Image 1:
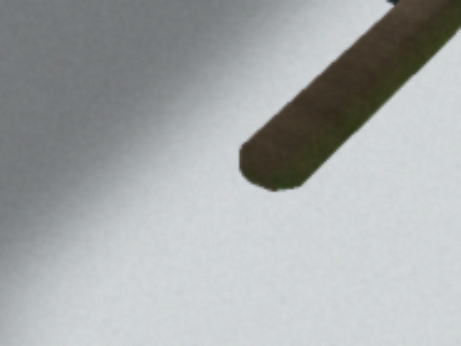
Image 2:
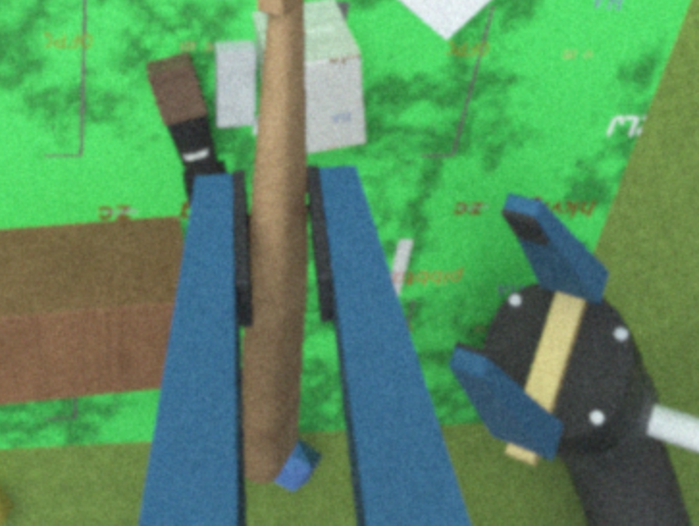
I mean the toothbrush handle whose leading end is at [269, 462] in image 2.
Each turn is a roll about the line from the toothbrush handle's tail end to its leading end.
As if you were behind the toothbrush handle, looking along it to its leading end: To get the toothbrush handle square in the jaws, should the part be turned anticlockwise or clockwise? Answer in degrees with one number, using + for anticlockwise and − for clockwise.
30
